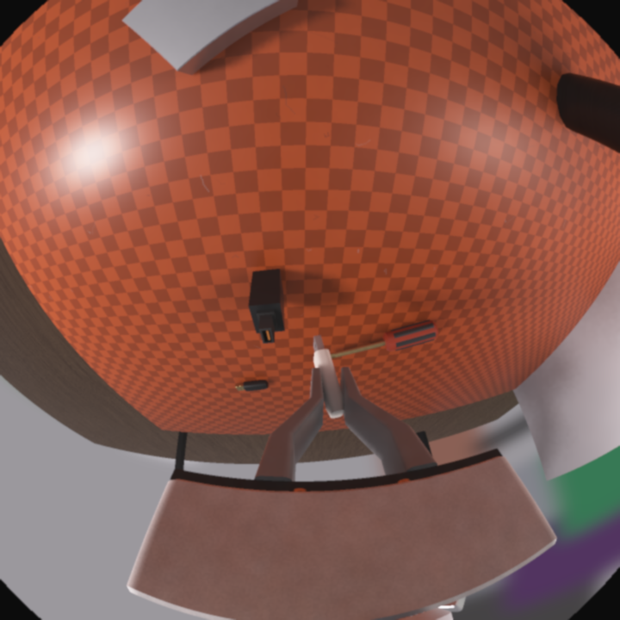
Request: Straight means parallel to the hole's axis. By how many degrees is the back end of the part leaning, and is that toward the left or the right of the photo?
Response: 6°, toward the right.
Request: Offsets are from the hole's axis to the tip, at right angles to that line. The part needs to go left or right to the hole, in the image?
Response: Left
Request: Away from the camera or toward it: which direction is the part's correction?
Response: Away from the camera.
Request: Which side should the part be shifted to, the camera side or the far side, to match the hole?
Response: The far side, 1.8 mm.
